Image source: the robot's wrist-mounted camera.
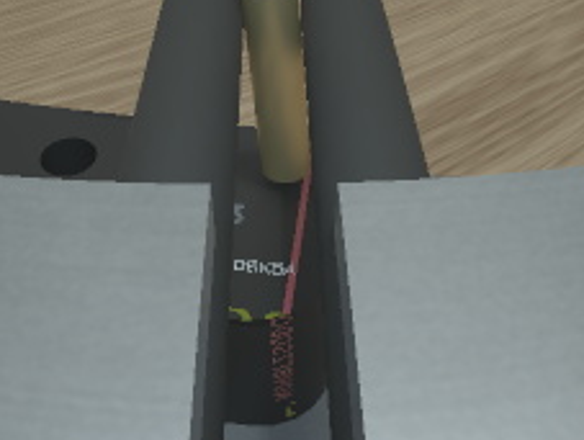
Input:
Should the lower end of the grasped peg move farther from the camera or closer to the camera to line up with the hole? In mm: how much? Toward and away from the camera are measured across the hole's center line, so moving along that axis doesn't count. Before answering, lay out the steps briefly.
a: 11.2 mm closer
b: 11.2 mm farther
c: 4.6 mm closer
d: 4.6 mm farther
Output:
Tip at [286, 169], hole at [68, 156]
Gap along the axis ≈ 1.5 mm
Pushed straight in, it lands at [286, 176]
Its miss has a component of 47.7 px closer to the camera
Scale that way ≈ 4.25 px/mm
Offset = 47.7 / 4.25 = 11.2 mm
Answer: b
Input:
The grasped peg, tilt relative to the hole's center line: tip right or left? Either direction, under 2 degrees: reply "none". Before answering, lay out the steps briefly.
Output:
Tip at [286, 169]
20 mm back along its center line: [276, 62]
If it were straight, that would be at [285, 62]
The difference has a component of 8.6 px left
At about 7.23 px/mm, that's 8.6 / 7.23 = 1.2 mm
Its tail end leans asin(1.2 / 20) = 3° that way, so its tip points right
Answer: right
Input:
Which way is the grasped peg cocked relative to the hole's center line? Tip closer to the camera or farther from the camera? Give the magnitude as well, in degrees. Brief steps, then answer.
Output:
If it were straight, the grasped peg would be seen about 47° from end-on
It's seen about 47° from end-on
Its tail end leans 47 - 47 = 0°
Answer: 0 degrees
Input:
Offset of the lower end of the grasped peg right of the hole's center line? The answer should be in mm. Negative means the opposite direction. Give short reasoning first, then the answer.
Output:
Tip at [286, 169], hole at [68, 156]
Gap along the axis ≈ 1.5 mm
Pushed straight in, it lands at [286, 176]
Its miss has a component of 214.8 px right
Scale that way ≈ 6.34 px/mm
Offset = 214.8 / 6.34 = 33.9 mm
Answer: +33.9
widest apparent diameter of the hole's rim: 57 px
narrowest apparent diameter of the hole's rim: 37 px
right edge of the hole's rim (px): [97, 153]
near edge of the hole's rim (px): [67, 176]
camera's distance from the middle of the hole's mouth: 11.9 cm
